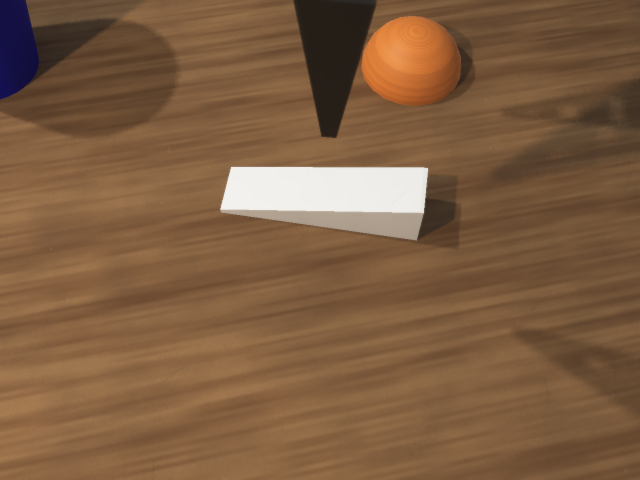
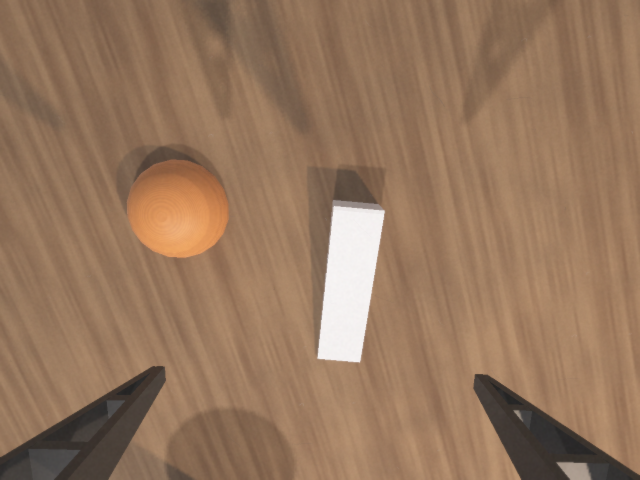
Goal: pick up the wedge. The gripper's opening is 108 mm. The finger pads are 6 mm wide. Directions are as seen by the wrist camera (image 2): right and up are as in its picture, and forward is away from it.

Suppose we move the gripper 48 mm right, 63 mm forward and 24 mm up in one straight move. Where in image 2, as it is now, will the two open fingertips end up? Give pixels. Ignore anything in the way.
(307, 286) and (523, 291)

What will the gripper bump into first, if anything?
Nothing
